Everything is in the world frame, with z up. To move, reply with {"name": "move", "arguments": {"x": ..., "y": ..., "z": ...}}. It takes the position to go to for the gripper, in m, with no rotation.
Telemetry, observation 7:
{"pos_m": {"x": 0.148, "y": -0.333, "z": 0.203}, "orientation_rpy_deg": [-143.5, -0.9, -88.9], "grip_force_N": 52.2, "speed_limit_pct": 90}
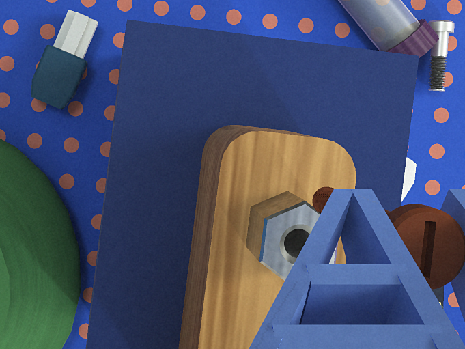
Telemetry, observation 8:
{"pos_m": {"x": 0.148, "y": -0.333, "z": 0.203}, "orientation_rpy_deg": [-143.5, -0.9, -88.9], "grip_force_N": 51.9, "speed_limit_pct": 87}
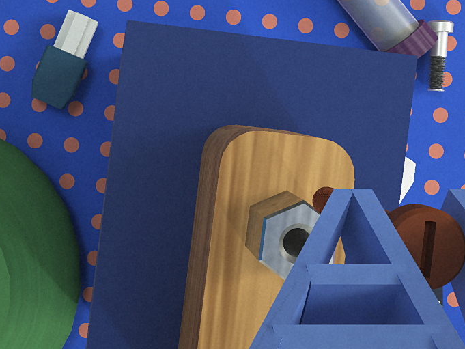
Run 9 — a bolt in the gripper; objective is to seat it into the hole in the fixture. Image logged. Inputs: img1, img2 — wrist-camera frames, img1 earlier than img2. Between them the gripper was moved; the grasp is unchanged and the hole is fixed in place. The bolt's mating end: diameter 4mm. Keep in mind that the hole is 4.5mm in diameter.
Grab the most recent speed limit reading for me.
87%
